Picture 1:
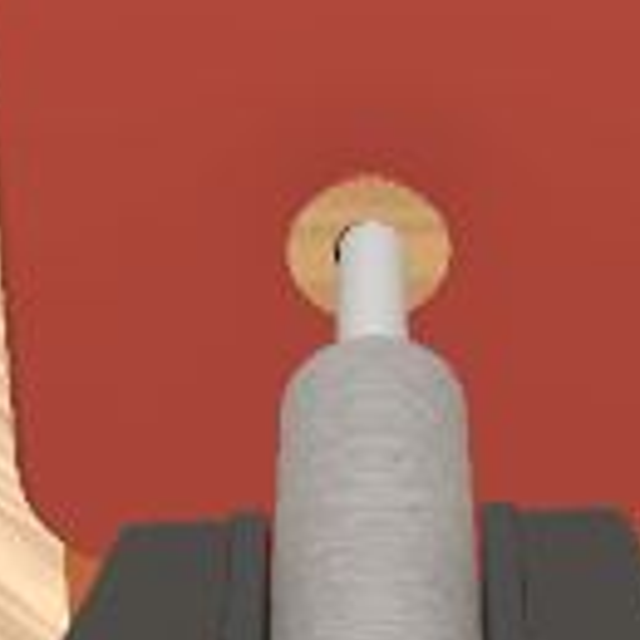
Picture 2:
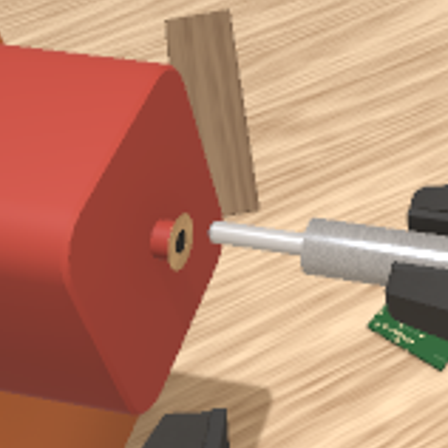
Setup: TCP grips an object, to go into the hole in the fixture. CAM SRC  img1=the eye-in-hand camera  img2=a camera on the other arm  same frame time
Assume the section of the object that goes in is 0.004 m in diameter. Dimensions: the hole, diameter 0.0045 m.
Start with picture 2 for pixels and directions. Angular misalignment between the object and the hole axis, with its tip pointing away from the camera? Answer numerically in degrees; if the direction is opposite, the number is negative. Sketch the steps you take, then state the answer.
If it were straight, the object would be seen about 69° from end-on
It's seen about 69° from end-on
Its tail end leans 69 - 69 = 0°
Answer: 0
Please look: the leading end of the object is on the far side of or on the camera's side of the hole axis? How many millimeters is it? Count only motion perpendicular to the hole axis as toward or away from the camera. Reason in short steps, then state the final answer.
Picture 2: tip at (211, 231), hole at (180, 241)
Picture 1: tip at (371, 245), hole at (369, 251)
Let g be the gap along the axis, d the offset away from picture 2's camera, and s the offset downward in picture 2
s ≈ -2.7 mm
In picture 2 it looks 4.9 mm out along the axis: 0.92 g + 0.39 d = 4.9
In picture 1 it looks 0.2 mm across the axis (right is positive): 0.59 d - 0.81 s = 0.2
Solving: g = 6.8 mm, d = -3.4 mm
Answer: 3.4 mm to the camera's side
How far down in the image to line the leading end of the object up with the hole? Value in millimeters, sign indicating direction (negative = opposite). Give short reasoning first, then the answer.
Tip at (211, 231), hole at (180, 241)
Gap along the axis ≈ 6.8 mm
Pushed straight in, it lands at (175, 225)
Its miss has a component of 15.1 px up in the image
Scale that way ≈ 5.64 px/mm
Offset = 15.1 / 5.64 = 2.7 mm
Answer: 2.7
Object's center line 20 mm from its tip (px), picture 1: (373, 434)
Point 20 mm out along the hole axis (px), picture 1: (370, 430)
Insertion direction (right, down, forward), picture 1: [-0.09, -0.39, 0.91]
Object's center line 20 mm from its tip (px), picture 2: (321, 247)
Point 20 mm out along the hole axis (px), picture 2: (286, 257)
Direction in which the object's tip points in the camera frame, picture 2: [-0.98, -0.13, 0.16]
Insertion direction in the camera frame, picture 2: [-0.98, -0.13, 0.16]
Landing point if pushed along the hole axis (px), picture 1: (371, 191)
